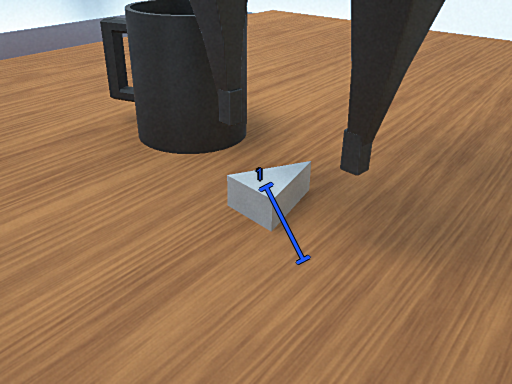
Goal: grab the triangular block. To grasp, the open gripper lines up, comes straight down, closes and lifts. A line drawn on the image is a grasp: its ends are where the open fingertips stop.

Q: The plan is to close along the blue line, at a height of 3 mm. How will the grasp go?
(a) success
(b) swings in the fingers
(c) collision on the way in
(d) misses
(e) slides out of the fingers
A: a
